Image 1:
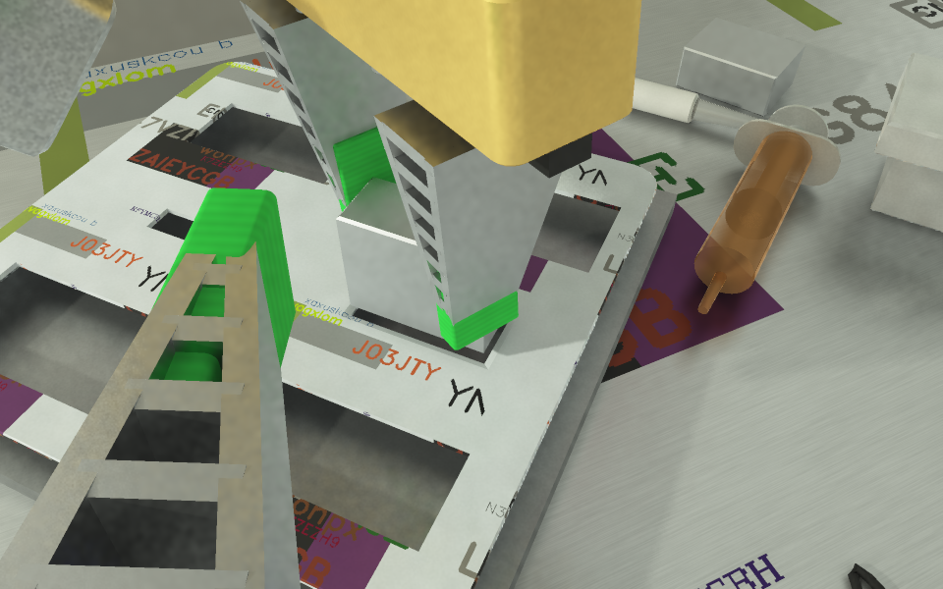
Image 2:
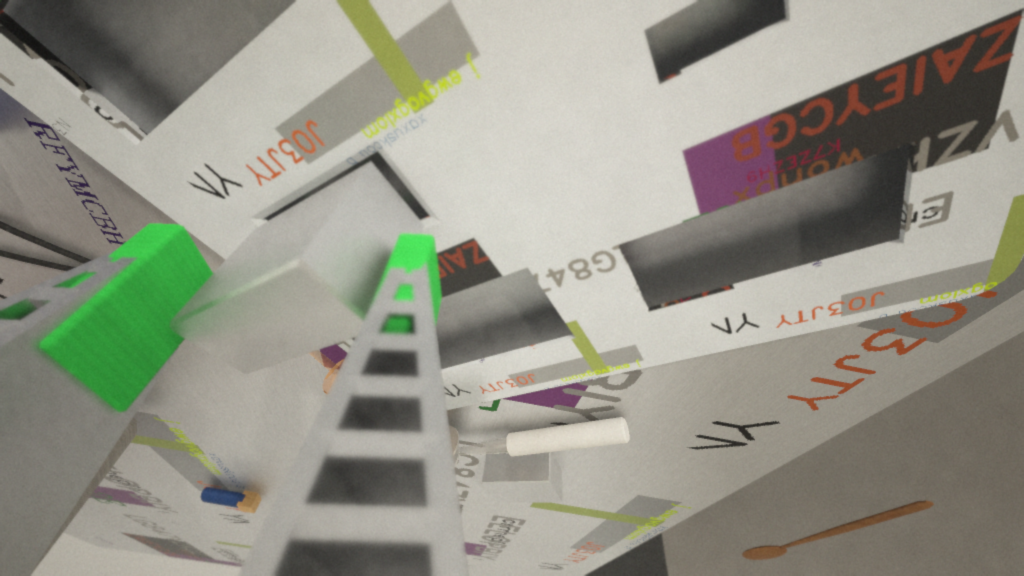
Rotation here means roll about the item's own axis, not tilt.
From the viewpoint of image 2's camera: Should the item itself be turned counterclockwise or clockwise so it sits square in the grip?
clockwise
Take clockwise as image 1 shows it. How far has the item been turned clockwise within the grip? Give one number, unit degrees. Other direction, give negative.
-31
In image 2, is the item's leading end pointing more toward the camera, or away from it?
away
